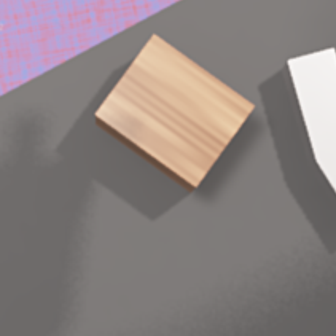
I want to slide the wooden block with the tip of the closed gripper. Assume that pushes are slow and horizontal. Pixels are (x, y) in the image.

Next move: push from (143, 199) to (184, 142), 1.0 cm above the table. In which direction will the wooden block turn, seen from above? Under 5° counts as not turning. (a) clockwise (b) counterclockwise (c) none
b
